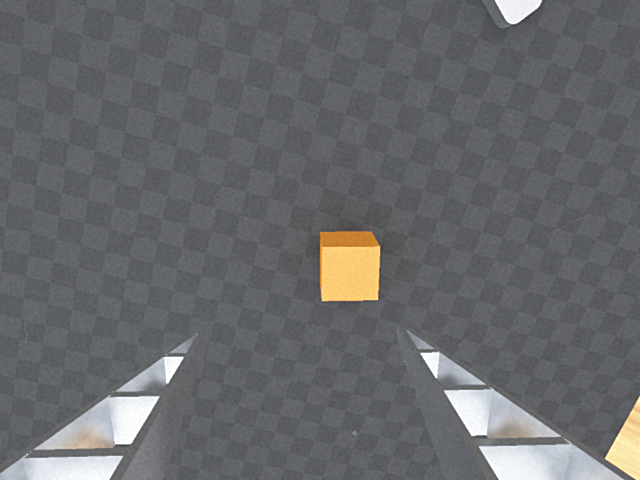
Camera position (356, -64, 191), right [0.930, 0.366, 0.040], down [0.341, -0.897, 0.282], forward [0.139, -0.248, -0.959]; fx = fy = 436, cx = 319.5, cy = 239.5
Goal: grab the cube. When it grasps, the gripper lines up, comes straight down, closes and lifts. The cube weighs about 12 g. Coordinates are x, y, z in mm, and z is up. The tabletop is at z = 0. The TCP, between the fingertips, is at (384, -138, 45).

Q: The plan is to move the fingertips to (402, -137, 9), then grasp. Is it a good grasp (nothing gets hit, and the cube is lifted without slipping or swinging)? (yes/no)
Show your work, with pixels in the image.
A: Open fingertips: (263, 306) and (417, 304)
Their height above the table: 9 mm
Way in: clear.
Between the pads: nothing. They close 6 mm to the side of it.
Answer: no

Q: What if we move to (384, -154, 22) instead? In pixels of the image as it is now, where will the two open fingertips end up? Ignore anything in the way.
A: (207, 340) and (370, 338)
